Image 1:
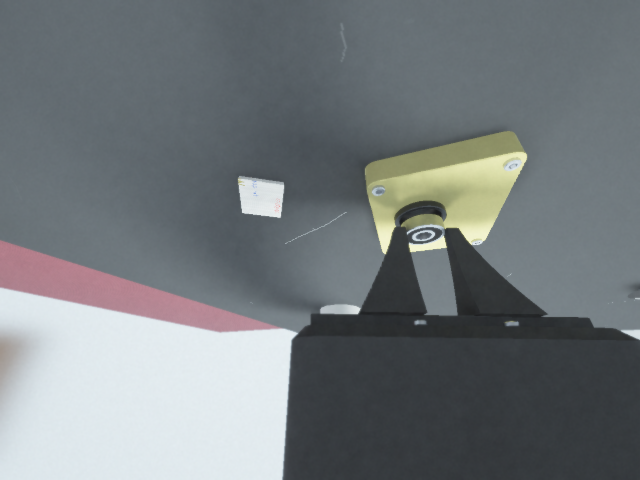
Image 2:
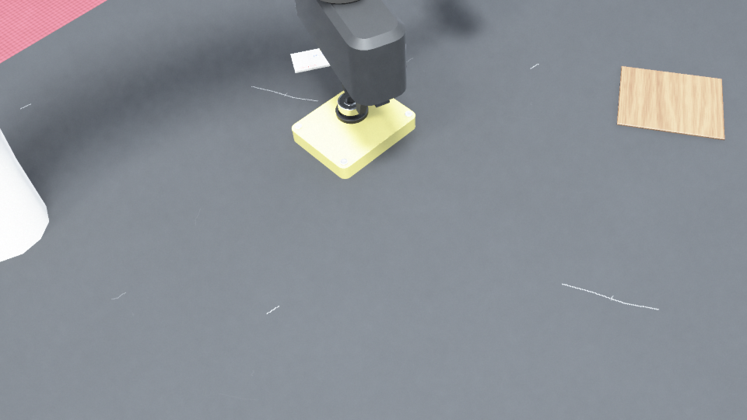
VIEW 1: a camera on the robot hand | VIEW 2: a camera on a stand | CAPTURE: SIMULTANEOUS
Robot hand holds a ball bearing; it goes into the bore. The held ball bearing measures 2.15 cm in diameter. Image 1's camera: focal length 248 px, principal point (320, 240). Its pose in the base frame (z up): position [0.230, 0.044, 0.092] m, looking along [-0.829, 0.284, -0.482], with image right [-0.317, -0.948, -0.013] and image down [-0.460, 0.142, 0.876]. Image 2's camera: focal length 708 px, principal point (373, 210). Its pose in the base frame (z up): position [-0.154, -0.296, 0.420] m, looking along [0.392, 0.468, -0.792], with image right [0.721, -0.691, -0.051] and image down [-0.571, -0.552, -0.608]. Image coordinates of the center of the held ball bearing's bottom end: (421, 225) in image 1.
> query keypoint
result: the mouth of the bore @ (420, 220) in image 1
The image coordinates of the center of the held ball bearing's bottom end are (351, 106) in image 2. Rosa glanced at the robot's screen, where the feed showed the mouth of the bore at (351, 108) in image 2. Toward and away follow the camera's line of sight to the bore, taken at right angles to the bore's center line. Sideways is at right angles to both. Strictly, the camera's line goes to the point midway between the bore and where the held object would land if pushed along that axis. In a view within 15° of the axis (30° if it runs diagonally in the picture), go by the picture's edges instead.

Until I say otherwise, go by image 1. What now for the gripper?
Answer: It's lined up and straight, so guide it straight in.

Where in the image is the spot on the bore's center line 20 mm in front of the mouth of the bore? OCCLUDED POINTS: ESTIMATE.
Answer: (427, 253)

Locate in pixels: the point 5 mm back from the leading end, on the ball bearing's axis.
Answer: (422, 233)

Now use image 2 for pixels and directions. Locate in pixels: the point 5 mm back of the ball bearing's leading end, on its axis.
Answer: (351, 101)

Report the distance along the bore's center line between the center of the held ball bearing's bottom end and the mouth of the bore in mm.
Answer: 2.8 mm

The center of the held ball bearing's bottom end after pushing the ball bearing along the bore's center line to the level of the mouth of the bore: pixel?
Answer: (351, 108)

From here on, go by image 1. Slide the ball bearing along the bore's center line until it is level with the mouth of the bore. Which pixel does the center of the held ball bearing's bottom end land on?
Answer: (420, 220)

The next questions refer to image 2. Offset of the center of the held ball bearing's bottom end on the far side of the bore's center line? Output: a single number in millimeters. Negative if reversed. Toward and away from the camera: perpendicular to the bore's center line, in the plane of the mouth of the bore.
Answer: 0.0

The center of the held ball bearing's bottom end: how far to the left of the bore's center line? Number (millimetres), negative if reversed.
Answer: 0.0
